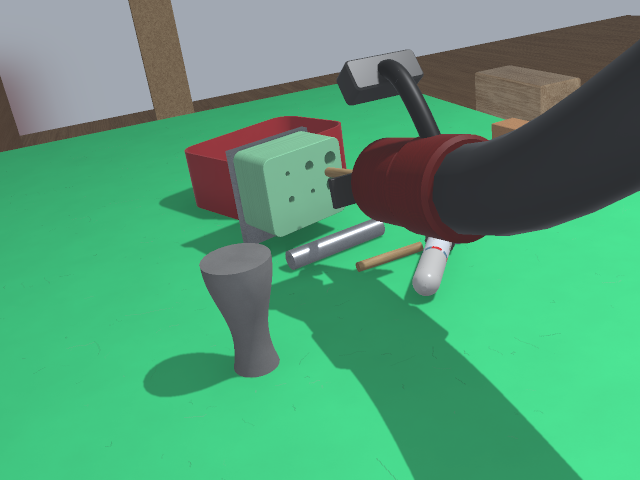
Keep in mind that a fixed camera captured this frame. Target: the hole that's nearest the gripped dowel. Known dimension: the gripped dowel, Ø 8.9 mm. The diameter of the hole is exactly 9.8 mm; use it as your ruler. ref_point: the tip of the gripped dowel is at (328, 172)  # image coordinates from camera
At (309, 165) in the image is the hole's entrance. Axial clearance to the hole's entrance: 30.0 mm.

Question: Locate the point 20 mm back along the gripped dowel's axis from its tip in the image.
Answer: (338, 173)
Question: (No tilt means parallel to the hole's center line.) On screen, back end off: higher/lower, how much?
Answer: Higher, 3°
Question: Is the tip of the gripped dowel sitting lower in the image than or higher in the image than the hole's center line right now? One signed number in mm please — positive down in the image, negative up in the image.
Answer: 1
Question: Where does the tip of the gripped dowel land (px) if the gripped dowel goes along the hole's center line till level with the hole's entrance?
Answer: (309, 166)
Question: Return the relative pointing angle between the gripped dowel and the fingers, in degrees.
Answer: 0
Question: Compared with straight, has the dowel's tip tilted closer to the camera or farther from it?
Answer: Farther from the camera.
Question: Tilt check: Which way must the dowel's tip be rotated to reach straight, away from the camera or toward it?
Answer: The tip must be rotated 15° toward the camera.
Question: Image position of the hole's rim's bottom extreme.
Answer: (308, 170)
